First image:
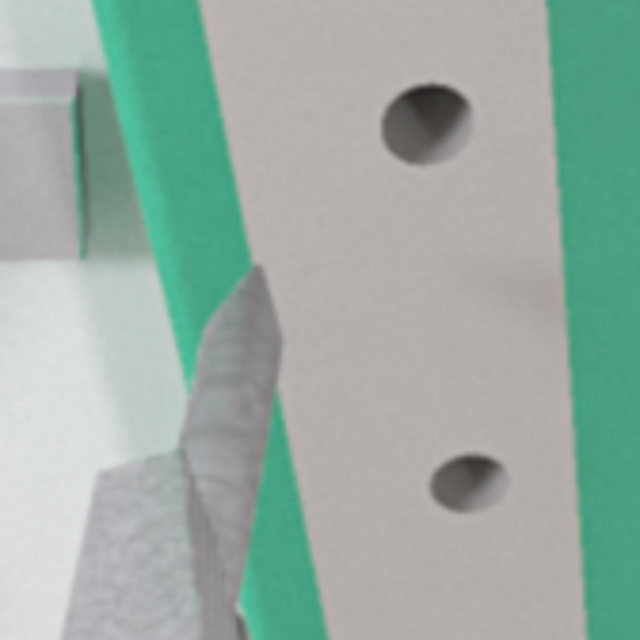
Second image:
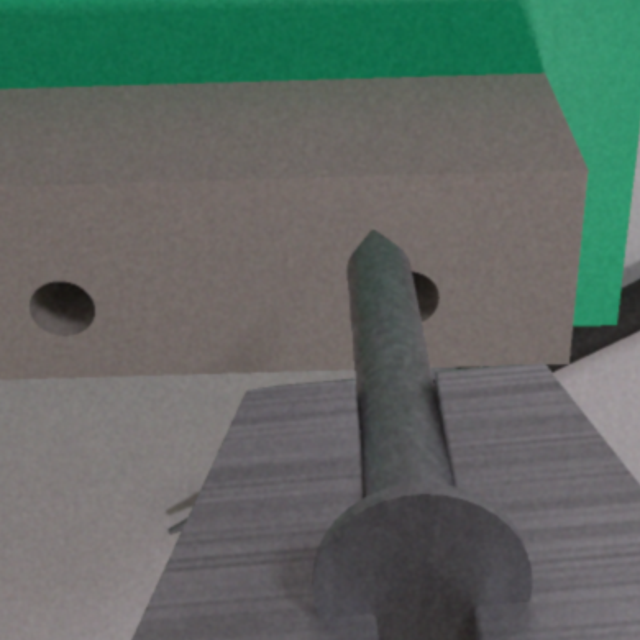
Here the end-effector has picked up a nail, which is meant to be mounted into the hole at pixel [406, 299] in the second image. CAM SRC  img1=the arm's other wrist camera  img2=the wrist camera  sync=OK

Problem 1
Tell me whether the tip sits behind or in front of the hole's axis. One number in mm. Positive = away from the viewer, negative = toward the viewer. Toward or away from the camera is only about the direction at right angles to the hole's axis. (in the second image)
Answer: -12.8
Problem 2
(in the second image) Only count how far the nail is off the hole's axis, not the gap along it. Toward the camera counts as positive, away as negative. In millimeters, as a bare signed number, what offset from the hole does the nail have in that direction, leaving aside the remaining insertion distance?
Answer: 12.8
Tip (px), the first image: (258, 269)
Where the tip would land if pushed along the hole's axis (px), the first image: (255, 201)
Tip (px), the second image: (373, 233)
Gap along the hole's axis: 8.5 mm
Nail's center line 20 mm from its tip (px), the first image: (216, 472)
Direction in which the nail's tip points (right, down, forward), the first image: [0.21, -0.64, 0.74]
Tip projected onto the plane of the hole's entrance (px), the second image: (367, 186)
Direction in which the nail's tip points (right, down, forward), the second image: [0.00, -0.38, 0.93]
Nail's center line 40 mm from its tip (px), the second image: (410, 498)
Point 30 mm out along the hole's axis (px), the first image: (485, 401)
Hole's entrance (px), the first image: (427, 125)
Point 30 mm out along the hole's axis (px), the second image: (440, 515)
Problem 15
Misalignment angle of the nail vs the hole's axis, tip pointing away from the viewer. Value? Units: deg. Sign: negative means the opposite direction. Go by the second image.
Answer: 8
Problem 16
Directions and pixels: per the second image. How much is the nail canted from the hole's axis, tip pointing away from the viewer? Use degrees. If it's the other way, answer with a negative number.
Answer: 8
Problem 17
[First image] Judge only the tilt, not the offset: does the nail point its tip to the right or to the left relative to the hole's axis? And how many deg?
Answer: Right, 8 deg
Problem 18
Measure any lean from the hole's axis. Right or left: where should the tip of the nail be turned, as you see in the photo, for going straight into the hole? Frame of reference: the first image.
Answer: left
